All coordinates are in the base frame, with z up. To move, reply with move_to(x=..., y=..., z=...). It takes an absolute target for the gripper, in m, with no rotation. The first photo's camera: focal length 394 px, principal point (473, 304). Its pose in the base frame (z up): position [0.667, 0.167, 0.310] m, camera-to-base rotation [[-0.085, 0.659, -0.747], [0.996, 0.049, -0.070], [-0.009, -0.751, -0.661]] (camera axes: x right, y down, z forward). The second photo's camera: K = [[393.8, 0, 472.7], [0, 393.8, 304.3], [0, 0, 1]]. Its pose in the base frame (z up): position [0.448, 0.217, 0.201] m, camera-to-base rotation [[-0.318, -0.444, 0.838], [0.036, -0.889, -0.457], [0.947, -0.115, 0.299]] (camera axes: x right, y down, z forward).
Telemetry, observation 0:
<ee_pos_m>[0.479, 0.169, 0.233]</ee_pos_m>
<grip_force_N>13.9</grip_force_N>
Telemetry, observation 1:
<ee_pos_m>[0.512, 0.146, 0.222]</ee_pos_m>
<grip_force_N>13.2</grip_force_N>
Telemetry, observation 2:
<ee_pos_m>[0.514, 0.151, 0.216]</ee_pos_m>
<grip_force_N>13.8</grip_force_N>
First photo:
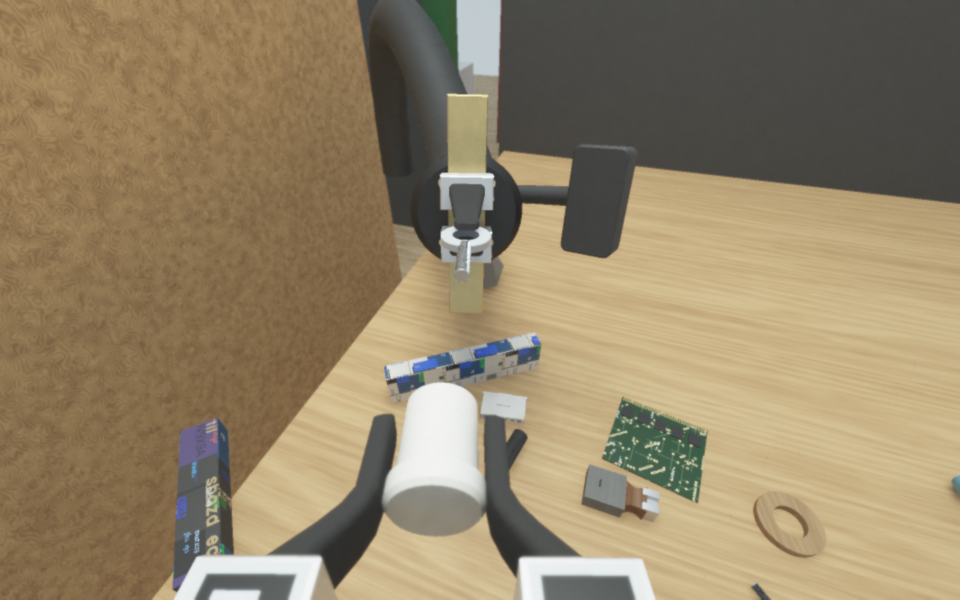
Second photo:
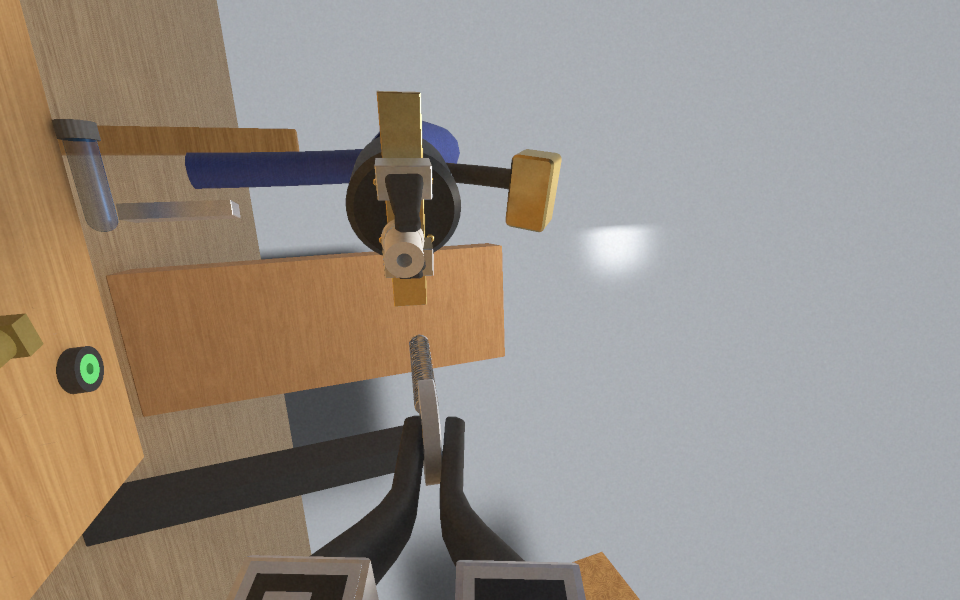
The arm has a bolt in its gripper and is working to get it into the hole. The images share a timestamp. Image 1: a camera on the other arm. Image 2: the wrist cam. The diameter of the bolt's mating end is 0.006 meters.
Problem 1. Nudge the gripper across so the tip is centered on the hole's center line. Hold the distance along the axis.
move_to(x=0.515, y=0.148, z=0.214)
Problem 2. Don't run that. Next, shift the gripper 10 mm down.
move_to(x=0.514, y=0.151, z=0.206)
